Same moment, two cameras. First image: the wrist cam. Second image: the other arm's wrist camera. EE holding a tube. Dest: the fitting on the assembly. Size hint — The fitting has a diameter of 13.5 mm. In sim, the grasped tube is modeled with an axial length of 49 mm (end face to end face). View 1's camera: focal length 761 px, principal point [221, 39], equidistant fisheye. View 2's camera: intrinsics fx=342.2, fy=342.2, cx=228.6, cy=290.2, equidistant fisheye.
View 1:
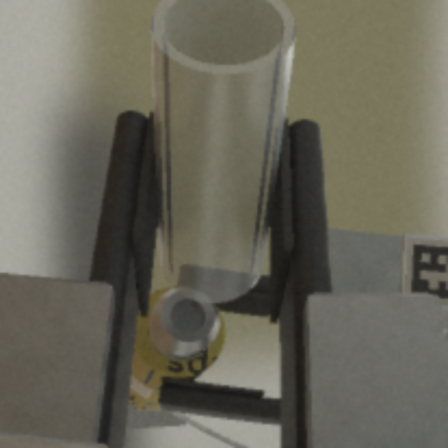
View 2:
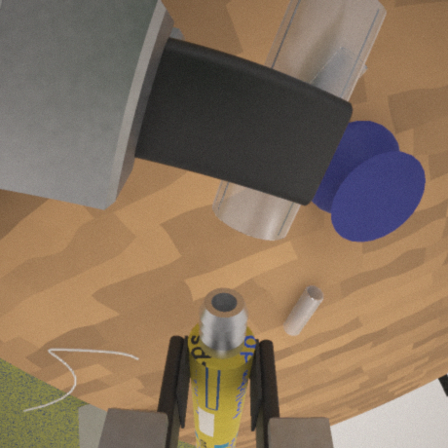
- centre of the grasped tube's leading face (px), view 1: [211, 259]
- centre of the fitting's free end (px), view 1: [188, 315]
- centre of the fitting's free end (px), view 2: [224, 302]
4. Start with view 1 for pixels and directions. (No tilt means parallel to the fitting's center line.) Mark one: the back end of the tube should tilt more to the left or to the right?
right
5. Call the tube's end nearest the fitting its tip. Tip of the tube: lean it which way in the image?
Left
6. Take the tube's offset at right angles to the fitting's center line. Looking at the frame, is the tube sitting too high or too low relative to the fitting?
Too high
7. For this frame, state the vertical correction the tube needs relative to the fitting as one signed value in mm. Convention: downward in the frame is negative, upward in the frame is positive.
-4 mm
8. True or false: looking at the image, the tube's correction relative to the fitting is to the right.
False
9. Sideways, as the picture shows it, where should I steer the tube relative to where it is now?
Further left
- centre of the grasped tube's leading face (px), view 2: [249, 219]
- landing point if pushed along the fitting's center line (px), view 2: [240, 303]
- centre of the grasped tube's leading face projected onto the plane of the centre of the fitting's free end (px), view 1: [192, 295]
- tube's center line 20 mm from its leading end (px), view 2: [286, 130]
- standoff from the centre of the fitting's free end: 26 mm
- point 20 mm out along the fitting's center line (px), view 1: [202, 292]
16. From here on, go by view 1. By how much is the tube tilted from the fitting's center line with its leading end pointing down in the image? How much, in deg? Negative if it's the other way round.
17
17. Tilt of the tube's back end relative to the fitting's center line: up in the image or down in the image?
up
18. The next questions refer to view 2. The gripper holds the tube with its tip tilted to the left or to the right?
The tip is tilted to the left.
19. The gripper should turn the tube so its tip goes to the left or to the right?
So the tip goes to the right.
